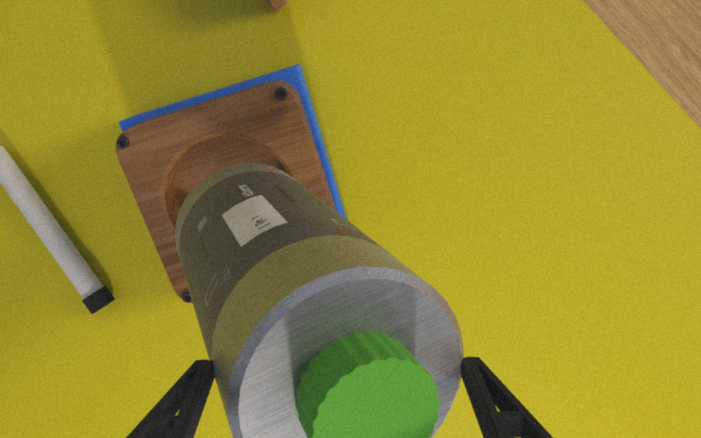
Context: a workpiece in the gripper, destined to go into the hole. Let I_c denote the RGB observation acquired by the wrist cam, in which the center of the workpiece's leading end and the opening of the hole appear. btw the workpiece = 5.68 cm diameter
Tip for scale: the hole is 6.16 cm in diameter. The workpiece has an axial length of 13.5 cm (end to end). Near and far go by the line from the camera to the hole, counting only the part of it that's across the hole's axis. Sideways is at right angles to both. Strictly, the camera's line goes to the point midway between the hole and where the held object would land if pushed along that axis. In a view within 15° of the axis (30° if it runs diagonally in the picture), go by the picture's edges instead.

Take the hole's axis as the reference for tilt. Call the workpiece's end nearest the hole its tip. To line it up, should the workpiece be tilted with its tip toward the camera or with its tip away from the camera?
Tilt it 10° with its tip toward the camera.

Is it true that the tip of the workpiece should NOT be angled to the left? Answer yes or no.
yes

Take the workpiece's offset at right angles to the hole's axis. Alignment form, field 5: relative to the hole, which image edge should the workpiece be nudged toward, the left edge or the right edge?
Left edge

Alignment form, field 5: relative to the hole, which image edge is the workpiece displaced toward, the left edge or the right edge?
Right edge
